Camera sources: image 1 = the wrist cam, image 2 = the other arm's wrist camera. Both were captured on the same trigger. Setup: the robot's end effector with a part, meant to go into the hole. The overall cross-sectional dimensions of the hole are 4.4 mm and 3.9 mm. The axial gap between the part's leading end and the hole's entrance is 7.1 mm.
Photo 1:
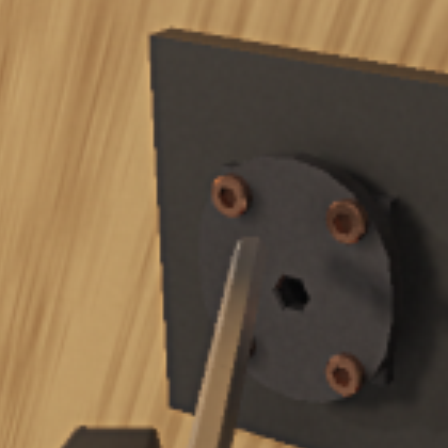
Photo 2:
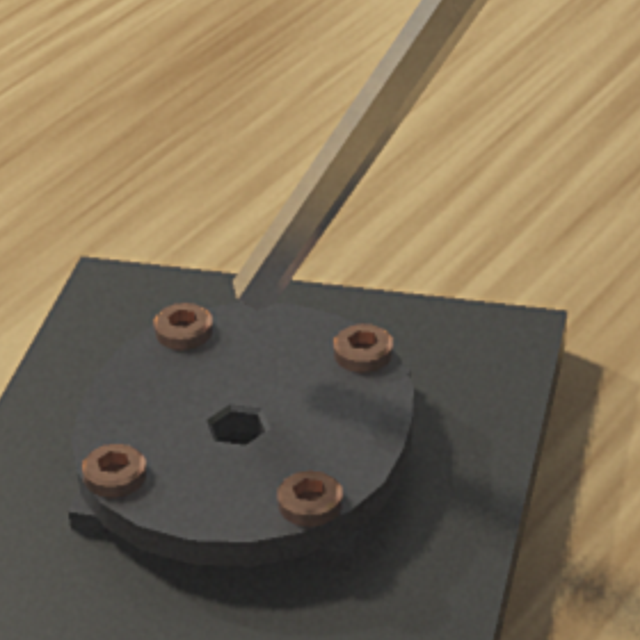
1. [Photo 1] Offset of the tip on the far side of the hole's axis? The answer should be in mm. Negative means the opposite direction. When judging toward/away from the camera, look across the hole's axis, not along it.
-4
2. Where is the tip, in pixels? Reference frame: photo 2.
x=251, y=294
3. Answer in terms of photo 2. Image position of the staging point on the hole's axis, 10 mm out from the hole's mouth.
x=230, y=323
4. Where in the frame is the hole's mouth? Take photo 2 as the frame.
x=238, y=424
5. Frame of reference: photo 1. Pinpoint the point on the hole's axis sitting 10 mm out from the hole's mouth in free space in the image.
x=241, y=324
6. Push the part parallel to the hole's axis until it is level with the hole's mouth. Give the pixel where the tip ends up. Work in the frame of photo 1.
x=287, y=231
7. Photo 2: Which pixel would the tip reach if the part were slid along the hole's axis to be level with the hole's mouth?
x=256, y=364
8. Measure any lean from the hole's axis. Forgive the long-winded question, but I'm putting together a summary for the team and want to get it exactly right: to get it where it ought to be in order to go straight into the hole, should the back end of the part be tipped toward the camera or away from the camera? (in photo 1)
Away
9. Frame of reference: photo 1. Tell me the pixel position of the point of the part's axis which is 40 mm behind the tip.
x=214, y=426
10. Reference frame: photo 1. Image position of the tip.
x=251, y=250
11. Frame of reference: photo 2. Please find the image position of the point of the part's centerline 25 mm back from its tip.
x=409, y=66
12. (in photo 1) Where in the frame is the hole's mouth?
x=291, y=295
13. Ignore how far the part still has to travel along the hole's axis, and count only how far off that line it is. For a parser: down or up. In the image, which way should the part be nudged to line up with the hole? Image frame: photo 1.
down
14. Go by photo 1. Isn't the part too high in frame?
Yes
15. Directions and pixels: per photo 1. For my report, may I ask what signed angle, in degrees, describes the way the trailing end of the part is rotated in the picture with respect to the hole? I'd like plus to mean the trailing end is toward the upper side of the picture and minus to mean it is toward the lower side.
-17.7°
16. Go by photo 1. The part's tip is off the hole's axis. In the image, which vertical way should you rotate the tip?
Down
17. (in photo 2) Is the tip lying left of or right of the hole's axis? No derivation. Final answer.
Right
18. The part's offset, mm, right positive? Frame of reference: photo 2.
2 mm
